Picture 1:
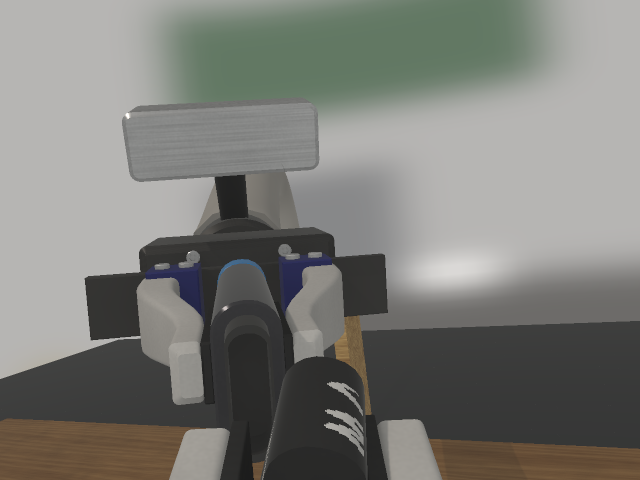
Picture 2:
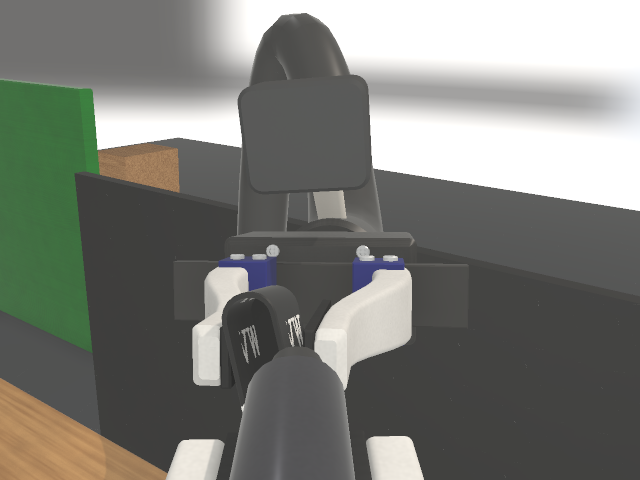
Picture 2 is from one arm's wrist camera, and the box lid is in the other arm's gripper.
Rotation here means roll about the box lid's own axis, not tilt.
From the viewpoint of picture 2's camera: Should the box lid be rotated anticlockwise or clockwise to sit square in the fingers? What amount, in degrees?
14° clockwise
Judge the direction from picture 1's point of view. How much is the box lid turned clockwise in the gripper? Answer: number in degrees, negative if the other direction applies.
14
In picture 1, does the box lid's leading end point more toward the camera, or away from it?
away
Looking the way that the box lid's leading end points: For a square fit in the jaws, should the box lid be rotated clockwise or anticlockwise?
anticlockwise
